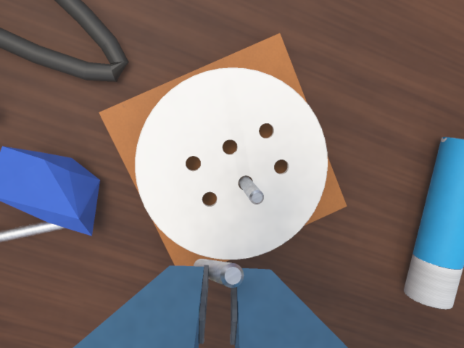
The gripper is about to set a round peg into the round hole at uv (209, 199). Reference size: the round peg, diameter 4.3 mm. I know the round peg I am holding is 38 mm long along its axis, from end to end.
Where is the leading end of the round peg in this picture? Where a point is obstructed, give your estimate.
(201, 266)

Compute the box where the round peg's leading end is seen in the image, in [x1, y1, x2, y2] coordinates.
[195, 261, 206, 272]

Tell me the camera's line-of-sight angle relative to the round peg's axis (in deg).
9

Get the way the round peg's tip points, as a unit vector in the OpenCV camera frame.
[-0.22, 0.18, 0.96]

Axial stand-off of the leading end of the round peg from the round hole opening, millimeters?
Can't tell exactly when looking along the axis: about 29 to 44 mm. A look from the side would help.

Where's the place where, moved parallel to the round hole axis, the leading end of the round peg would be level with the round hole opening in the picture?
(198, 231)

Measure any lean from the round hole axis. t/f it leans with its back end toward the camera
true

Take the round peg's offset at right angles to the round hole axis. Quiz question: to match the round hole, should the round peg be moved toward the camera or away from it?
Toward it

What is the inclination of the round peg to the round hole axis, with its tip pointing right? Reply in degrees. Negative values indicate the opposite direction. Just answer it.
-10

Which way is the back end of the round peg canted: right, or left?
It's canted right.

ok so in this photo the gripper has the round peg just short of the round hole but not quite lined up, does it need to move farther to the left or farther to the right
farther to the right

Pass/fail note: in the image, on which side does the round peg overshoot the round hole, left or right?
Left
